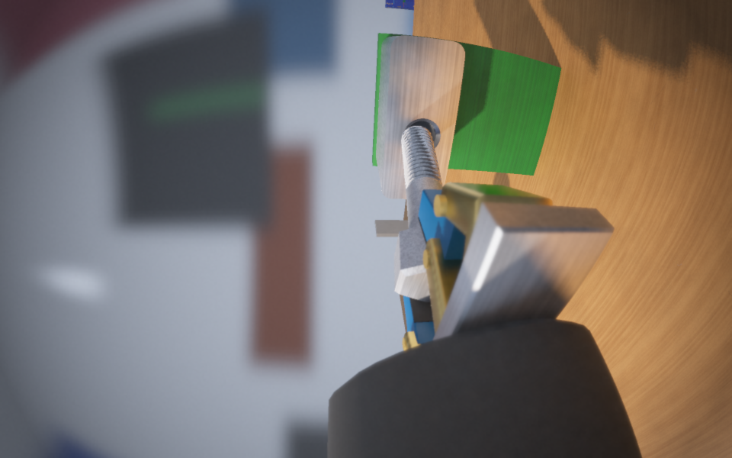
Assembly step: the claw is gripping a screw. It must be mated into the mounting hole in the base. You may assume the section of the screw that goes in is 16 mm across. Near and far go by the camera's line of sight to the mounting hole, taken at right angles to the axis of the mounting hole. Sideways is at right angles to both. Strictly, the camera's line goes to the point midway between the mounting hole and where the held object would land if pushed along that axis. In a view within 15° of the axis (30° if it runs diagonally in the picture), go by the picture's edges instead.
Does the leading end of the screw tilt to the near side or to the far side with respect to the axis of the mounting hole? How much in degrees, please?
9° to the near side

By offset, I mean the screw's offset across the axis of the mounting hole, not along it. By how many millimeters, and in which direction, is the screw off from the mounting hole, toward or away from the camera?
2 mm toward the camera

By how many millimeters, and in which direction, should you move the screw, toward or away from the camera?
2 mm away from the camera

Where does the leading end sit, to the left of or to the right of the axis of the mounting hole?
Left

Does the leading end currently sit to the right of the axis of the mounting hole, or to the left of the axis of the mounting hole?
Left

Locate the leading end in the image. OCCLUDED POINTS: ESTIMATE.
(416, 138)

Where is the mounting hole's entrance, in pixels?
(422, 136)

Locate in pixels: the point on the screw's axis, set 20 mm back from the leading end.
(420, 162)

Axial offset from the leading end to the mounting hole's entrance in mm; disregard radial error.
3 mm

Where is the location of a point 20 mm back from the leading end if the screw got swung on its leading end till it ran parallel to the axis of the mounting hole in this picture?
(425, 152)

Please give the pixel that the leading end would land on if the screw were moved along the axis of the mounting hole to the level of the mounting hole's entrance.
(415, 136)
